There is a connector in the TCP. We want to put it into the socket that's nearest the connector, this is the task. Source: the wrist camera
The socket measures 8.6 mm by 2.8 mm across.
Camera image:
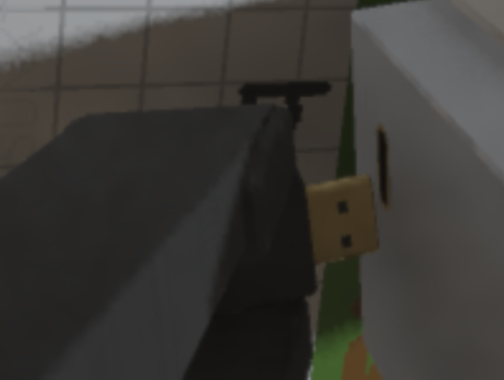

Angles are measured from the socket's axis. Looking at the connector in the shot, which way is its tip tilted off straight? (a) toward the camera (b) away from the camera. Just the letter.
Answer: a
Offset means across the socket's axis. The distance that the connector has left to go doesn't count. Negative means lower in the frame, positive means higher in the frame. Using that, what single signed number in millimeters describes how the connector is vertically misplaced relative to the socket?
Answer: -4.1 mm
